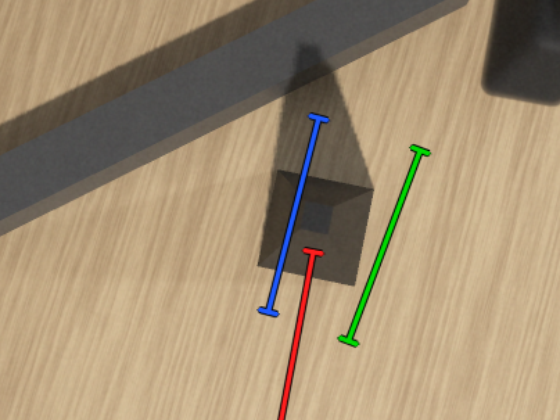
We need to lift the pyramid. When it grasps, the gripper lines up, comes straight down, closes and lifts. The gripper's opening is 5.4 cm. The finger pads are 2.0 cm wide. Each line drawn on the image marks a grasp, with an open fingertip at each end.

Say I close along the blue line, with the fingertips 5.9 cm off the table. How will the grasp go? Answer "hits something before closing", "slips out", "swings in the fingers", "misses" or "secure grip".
secure grip
